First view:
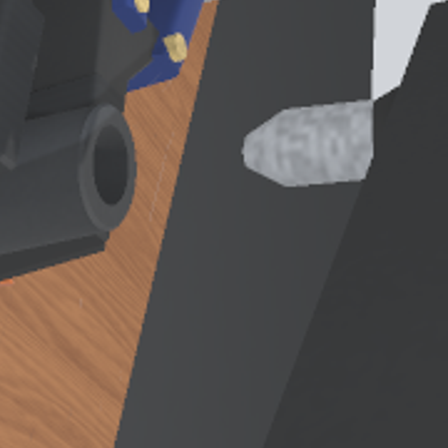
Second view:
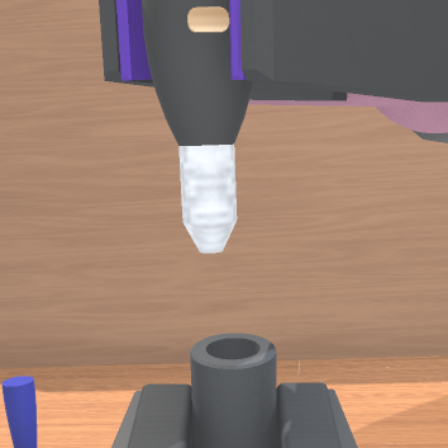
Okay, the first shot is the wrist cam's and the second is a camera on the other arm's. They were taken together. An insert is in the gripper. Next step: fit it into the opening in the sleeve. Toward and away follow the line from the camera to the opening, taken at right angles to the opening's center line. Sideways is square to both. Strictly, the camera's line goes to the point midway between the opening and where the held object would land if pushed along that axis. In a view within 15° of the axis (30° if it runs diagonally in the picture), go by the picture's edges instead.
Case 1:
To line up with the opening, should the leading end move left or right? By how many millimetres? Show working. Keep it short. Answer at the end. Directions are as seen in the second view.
Leading end at [211, 251], opening at [233, 348]
Gap along the axis ≈ 15.6 mm
Pushed straight in, it lands at [214, 347]
Its miss has a component of 18.8 px left
Scale that way ≈ 6.38 px/mm
Offset = 18.8 / 6.38 = 2.9 mm
So: Right, 2.9 mm

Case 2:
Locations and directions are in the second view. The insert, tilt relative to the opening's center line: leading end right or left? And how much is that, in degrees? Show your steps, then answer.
Leading end at [211, 251]
30 mm back along its center line: [202, 43]
If it were straight, that would be at [204, 41]
The difference has a component of 3.0 px left
At about 7.13 px/mm, that's 3.0 / 7.13 = 0.4 mm
Its tail end leans asin(0.4 / 30) = 1° that way, so its leading end points right
So: Right, 1 degree

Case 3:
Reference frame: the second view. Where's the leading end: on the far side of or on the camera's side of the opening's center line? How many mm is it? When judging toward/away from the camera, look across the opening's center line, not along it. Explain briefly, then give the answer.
The second view: leading end at [211, 251], opening at [233, 348]
The first view: leading end at [248, 151], opening at [111, 164]
Let g be the gap along the axis, d the offset away from the second view's camera, and s the offset to the right in the second view
s ≈ -2.9 mm
In the second view it looks 14.6 mm out along the axis: 0.92 g + 0.39 d + 0.01 s = 14.6
In the first view it looks 1.8 mm across the axis (down is positive): 0.9 d - 0.44 s = 1.8
Solving: g = 15.7 mm, d = 0.6 mm
So: Far side, 0.6 mm

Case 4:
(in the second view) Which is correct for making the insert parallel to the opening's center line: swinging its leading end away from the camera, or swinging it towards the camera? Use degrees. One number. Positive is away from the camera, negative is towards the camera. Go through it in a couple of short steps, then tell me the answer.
If it were straight, the insert would be seen about 75° from end-on
It's seen about 81° from end-on
Its tail end leans 81 - 75 = 6° away from the camera, so its leading end points towards the camera
So: 6

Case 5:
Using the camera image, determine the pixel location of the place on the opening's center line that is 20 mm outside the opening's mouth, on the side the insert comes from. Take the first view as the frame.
[276, 127]

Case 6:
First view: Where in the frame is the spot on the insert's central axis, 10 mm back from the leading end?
[331, 142]

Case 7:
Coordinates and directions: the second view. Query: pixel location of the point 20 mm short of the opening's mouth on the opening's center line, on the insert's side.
[230, 223]

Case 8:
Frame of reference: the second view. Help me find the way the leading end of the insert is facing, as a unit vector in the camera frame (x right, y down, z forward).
[0.03, 0.98, 0.19]

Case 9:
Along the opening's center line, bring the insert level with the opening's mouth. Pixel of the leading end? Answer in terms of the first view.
[122, 178]

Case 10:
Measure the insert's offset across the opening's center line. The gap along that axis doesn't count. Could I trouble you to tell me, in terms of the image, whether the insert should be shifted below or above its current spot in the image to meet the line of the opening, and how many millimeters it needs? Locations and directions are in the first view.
Above, 1.8 mm
